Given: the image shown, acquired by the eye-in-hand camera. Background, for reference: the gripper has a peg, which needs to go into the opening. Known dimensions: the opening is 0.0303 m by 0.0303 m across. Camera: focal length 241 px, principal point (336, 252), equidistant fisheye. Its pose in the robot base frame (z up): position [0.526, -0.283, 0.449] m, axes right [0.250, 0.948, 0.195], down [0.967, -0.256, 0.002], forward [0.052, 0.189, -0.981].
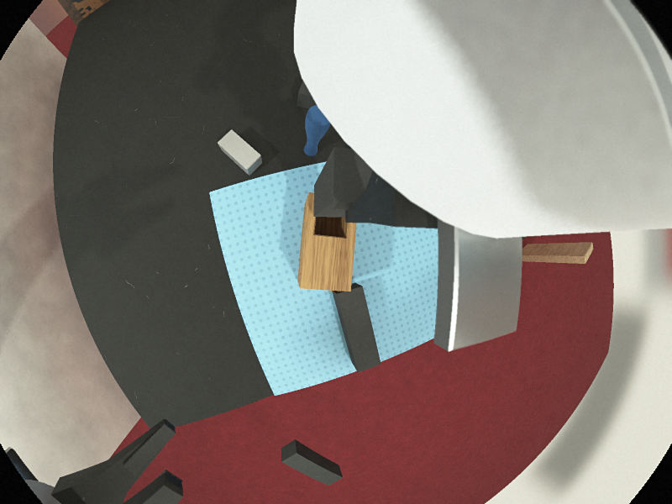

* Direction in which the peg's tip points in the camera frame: [-0.19, -0.07, 0.98]
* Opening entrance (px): (332, 219)
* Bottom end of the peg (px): (329, 201)

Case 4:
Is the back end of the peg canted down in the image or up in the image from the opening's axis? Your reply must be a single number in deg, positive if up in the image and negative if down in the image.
-3.9

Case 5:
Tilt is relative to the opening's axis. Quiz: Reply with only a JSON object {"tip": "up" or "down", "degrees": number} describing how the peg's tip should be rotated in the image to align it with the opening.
{"tip": "down", "degrees": 3.9}

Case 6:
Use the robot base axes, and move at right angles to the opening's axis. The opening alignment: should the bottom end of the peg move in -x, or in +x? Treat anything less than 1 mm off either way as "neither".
+x
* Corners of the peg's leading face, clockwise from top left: (314, 185), (345, 186), (345, 217), (313, 216)
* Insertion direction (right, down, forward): [-0.20, 0.00, 0.98]

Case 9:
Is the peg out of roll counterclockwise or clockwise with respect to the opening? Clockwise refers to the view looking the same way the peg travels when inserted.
Counterclockwise

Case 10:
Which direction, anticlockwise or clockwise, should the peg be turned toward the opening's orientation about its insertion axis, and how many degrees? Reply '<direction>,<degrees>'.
clockwise,5.3

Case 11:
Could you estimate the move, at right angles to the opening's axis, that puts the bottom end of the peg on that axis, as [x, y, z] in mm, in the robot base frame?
[17.5, -2.0, 0.0]

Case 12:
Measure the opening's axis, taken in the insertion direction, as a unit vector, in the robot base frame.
[0.00, 0.00, -1.00]

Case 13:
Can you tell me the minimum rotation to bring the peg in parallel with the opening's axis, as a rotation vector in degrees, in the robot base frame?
[-1, -4, 0]
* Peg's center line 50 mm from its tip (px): (341, 191)
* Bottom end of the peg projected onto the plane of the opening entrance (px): (329, 201)

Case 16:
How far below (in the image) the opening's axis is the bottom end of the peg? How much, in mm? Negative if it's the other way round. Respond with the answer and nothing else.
-17

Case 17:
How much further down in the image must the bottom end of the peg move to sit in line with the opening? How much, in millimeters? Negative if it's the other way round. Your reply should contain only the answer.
17
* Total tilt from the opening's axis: 3.9 degrees
